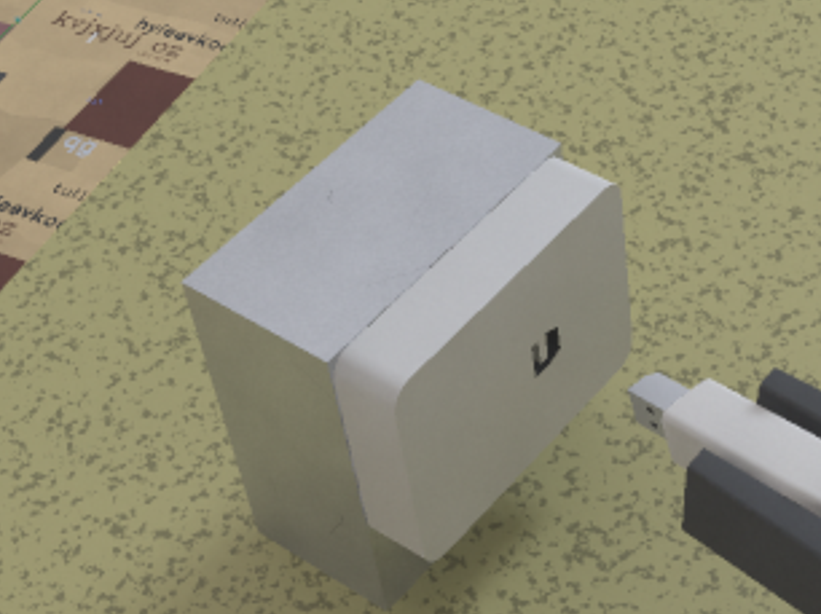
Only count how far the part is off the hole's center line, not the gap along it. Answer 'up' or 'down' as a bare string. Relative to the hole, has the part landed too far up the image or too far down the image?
up

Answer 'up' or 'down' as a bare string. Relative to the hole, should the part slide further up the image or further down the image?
down

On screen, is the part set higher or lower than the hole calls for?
higher

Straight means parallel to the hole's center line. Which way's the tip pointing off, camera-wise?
Away from the camera.
